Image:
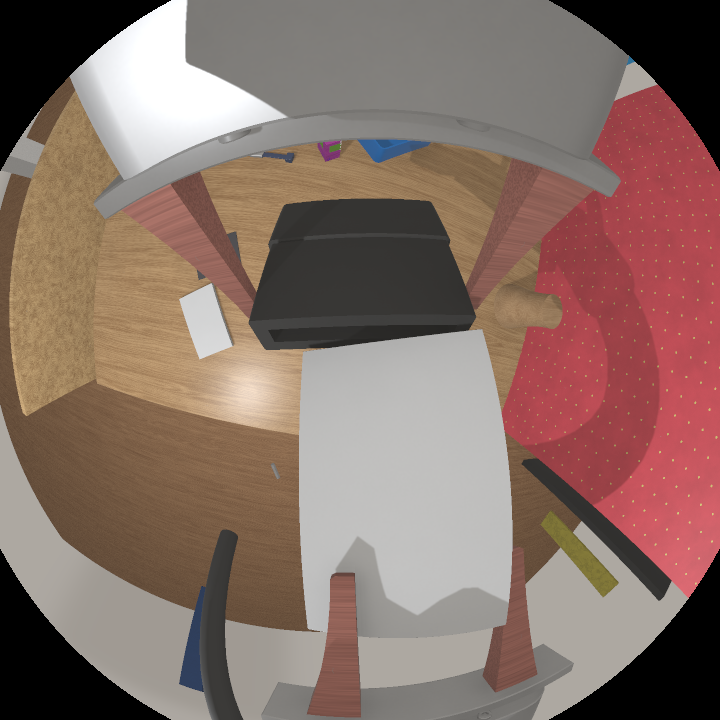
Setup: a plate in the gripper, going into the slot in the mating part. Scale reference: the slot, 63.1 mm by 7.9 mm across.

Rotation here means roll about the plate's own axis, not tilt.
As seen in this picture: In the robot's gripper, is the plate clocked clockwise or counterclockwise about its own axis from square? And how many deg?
Counterclockwise, 12 degrees
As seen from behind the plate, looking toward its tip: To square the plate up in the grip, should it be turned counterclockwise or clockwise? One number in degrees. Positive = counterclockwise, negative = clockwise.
-12
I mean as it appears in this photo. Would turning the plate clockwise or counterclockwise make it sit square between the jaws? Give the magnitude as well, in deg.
Clockwise, 12 degrees
